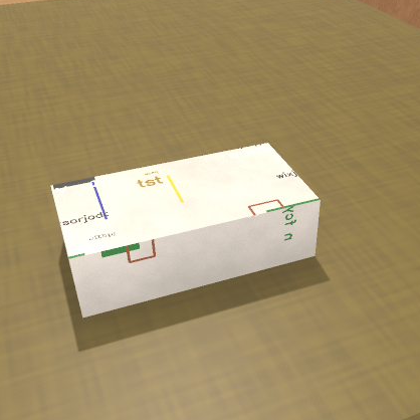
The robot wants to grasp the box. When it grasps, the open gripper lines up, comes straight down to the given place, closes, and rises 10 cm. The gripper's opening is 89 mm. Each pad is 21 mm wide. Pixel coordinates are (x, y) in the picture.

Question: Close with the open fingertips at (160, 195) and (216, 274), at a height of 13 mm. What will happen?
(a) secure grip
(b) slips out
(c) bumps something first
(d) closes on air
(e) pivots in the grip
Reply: a
